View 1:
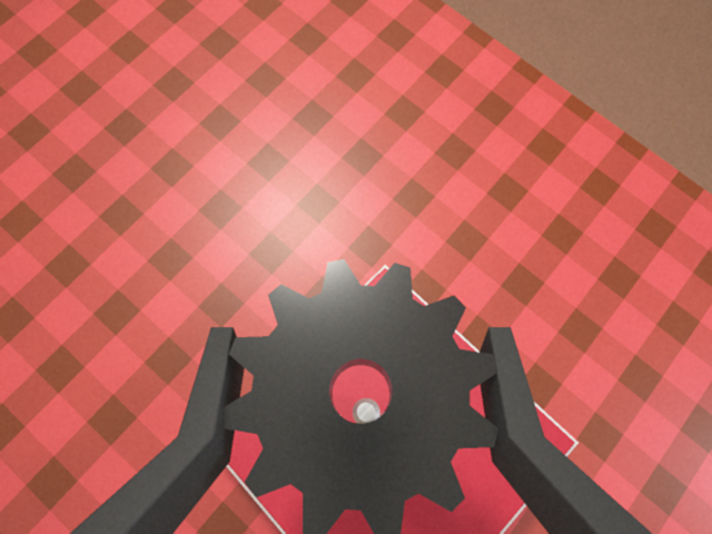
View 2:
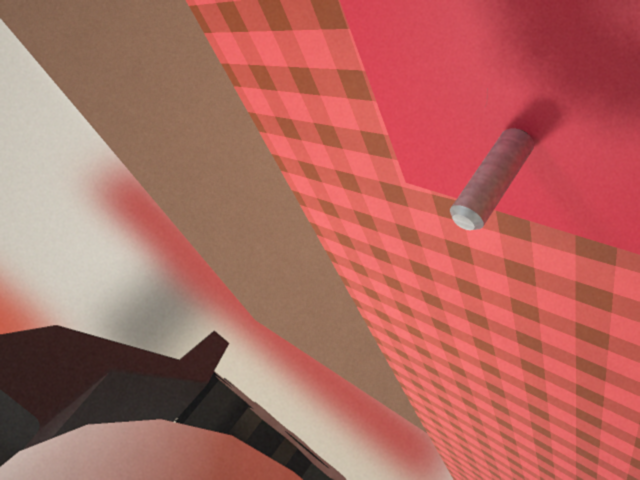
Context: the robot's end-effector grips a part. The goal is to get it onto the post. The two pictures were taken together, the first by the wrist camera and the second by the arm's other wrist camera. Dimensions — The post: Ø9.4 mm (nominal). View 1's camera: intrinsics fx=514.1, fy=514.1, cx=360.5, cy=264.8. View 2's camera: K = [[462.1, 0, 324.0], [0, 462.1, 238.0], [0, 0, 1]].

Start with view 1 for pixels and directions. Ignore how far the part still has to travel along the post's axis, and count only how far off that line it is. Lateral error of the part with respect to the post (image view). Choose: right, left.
Right

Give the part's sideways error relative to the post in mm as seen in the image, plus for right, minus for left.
+1.0 mm

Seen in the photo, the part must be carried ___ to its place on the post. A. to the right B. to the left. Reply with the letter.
B

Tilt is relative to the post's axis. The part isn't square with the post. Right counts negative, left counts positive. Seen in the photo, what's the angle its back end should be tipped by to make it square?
2°

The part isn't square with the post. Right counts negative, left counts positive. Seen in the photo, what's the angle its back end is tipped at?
-2°

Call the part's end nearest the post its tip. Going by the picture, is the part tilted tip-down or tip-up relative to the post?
tip-up

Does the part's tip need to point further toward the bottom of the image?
Yes
